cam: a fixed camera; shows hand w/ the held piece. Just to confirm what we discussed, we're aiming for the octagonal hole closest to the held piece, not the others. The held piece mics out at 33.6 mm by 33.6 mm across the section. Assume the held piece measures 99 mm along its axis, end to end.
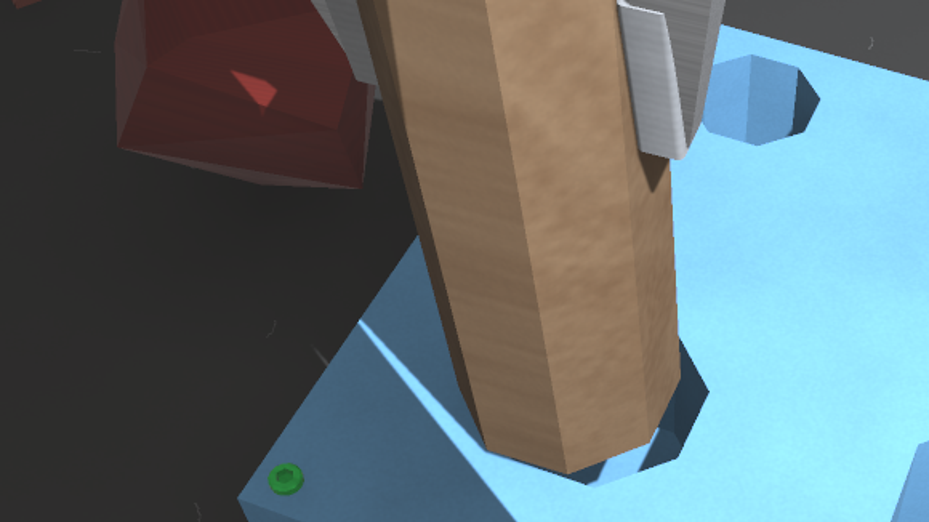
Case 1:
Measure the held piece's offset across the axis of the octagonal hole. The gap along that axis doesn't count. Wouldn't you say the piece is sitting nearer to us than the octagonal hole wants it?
No
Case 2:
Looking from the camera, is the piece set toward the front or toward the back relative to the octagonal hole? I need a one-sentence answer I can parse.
It is set toward the back.
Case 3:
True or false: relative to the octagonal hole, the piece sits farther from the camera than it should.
True
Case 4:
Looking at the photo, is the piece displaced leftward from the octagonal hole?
Yes
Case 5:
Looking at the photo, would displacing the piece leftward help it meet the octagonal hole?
No
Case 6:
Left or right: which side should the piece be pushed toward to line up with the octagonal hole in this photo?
right
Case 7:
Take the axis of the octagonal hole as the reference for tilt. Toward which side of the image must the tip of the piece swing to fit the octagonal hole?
Left
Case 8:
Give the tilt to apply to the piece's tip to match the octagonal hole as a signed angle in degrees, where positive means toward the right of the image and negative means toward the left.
-2.2°
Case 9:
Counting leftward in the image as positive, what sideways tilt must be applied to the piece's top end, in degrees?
-2.2°
